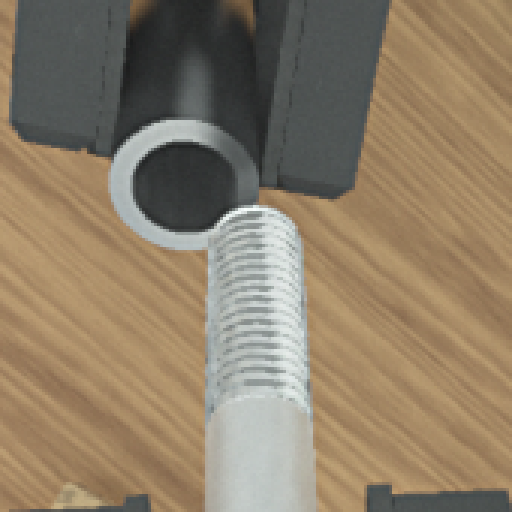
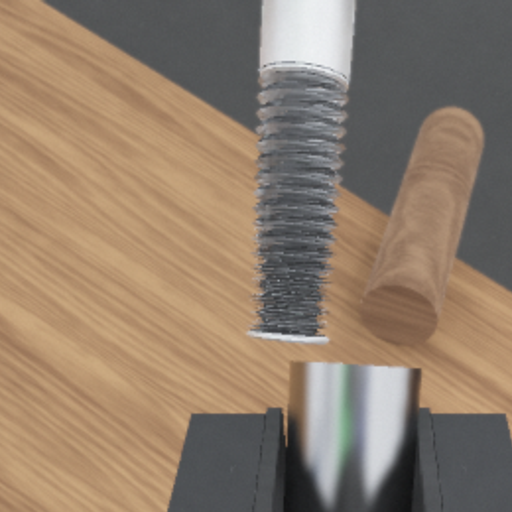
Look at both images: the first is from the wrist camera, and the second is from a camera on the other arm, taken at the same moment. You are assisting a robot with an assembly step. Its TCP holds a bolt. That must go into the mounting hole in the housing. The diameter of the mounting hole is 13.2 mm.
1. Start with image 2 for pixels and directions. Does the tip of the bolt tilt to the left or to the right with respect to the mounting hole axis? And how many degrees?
left, 1°
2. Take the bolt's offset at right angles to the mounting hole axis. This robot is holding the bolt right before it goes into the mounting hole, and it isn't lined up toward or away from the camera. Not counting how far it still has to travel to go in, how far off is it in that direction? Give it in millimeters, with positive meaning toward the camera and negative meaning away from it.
-4.0 mm
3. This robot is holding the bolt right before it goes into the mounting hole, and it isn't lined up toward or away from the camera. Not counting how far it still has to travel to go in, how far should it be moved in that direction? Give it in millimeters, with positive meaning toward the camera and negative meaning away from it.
+4.0 mm
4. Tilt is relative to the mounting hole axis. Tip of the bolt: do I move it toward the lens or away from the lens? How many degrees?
Toward the lens, 4°
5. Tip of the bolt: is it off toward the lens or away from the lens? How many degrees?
Away from the lens, 4°
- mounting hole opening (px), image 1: (184, 189)
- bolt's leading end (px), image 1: (255, 245)
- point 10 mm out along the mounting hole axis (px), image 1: (183, 245)
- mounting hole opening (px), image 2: (356, 364)
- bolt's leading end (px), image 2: (288, 340)
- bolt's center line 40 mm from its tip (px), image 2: (308, 18)
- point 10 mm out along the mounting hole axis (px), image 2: (360, 289)
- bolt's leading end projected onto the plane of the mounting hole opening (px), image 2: (287, 360)
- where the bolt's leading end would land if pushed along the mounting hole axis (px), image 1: (254, 230)
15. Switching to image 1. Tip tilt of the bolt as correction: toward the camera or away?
As correction, the tip should be tilted 4° toward the camera.
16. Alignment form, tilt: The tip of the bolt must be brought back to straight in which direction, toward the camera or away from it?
The tip must be brought back 4° toward the camera.
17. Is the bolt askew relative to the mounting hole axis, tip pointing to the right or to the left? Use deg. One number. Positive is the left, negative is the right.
-1
